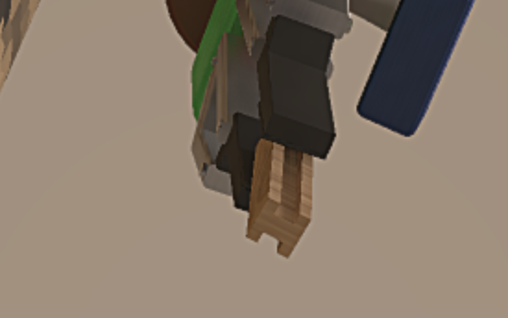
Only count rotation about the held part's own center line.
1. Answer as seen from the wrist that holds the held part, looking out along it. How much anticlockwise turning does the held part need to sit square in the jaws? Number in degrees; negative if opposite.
-7
